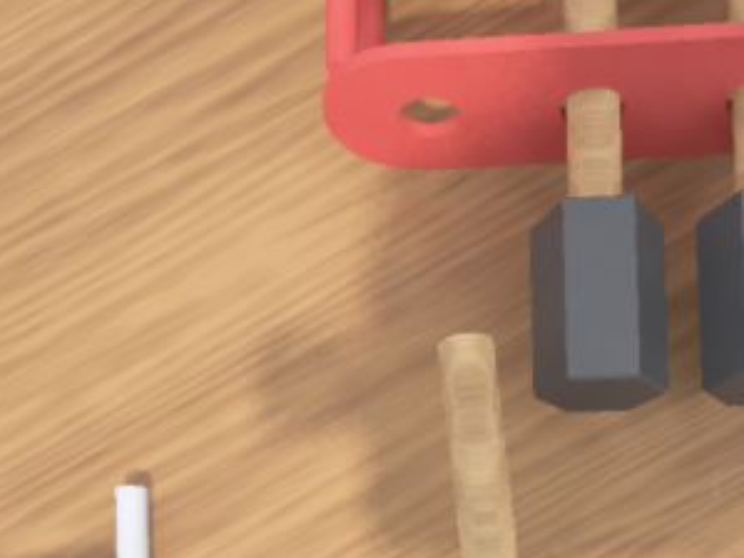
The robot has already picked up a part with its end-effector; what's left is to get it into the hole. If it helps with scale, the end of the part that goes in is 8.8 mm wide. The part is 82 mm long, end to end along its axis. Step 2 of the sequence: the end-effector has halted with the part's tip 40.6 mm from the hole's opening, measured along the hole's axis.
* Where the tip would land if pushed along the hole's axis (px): [460, 96]

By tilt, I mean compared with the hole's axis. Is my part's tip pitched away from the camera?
No.

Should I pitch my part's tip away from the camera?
Yes.
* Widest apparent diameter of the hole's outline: 64 px
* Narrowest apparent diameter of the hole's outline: 38 px

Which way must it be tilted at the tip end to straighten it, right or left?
right
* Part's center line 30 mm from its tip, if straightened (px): [469, 529]
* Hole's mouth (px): [429, 117]
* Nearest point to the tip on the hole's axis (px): [433, 355]

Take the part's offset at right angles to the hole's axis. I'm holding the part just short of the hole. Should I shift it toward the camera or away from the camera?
I should shift it away from the camera.

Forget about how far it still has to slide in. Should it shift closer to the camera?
No
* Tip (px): [465, 342]
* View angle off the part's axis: 73°
